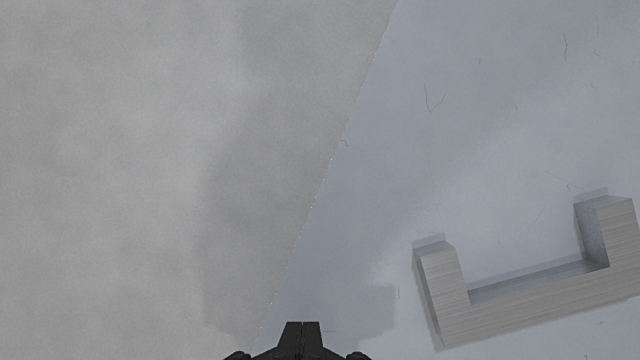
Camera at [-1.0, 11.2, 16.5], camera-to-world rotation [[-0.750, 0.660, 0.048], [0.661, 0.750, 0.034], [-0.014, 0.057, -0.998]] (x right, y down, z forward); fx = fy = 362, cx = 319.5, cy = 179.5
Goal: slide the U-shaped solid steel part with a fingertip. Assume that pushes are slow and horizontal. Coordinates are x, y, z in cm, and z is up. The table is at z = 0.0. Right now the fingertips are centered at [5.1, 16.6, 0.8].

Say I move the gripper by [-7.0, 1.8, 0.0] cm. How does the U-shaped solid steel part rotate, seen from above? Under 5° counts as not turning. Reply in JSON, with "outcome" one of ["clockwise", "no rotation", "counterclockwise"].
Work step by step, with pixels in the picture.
The push goes from [303, 340] to [449, 268].
In the picture, it goes mostly right.
The center of mass is at [531, 280].
The push's line passes above the center of mass.
Pushing right, above the center of mass, turns it clockwise.
Answer: {"outcome": "clockwise"}
